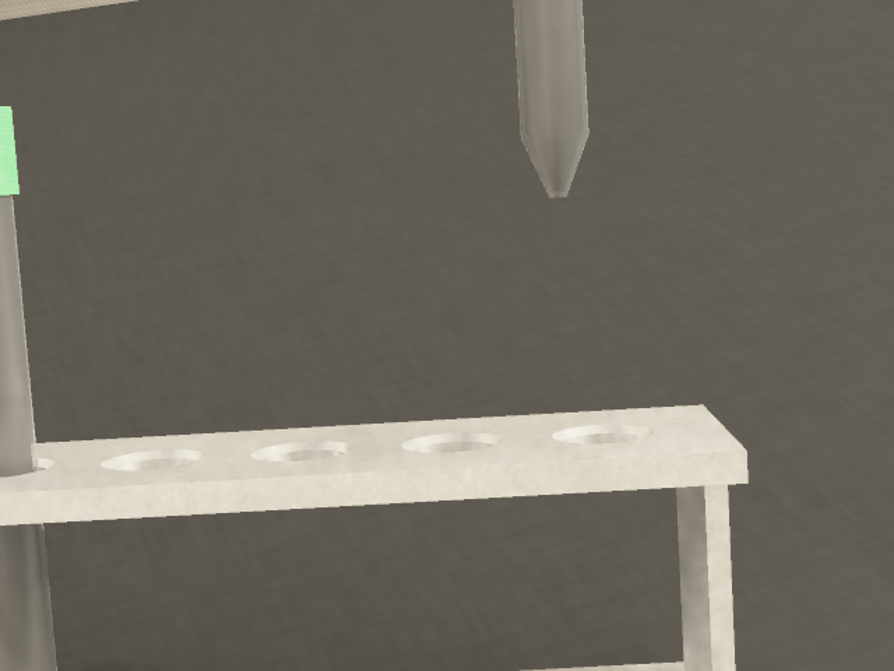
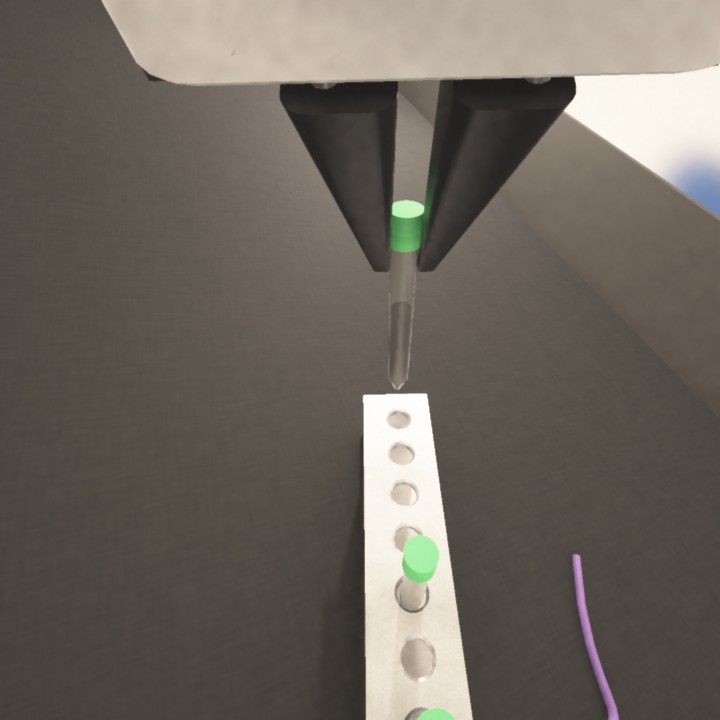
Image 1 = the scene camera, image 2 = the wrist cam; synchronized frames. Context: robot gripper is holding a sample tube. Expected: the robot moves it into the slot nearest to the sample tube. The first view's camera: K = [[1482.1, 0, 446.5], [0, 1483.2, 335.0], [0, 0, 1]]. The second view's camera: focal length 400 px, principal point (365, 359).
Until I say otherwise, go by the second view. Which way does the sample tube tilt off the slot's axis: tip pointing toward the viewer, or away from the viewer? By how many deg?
0.0 deg
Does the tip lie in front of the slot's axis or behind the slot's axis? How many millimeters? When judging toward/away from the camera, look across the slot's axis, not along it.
5 mm in front
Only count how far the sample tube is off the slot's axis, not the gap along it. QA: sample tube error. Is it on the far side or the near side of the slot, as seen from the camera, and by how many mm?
Near side, 5 mm
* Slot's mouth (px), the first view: (603, 433)
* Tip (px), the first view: (557, 197)
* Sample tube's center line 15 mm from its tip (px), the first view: (552, 86)
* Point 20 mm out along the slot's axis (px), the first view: (595, 289)
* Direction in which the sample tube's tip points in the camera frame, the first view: [0.06, 0.99, 0.11]
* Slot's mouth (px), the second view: (398, 418)
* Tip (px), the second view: (397, 387)
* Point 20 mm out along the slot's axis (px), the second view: (399, 396)
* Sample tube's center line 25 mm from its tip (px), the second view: (399, 351)
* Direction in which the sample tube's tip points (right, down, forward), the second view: [0.03, 0.68, 0.74]
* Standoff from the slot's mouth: 33 mm
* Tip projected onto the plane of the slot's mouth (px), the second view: (395, 425)
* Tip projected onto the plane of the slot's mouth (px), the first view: (570, 432)
